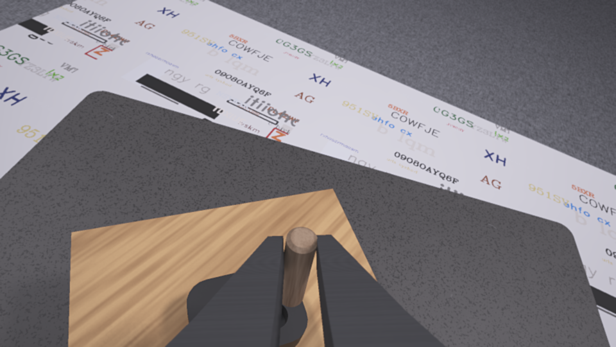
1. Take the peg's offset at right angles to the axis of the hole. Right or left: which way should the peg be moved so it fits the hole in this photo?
left

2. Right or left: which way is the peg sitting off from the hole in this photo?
right

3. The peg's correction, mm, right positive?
-4 mm

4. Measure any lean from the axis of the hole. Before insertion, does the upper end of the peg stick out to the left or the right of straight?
left

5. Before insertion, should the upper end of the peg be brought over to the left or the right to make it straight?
right

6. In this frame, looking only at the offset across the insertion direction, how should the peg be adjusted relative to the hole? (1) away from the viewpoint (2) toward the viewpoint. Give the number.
2

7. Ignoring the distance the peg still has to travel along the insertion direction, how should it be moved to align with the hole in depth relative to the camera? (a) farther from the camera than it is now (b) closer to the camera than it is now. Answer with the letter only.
b

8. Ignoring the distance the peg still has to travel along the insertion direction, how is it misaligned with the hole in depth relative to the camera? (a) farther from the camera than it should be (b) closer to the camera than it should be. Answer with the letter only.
a
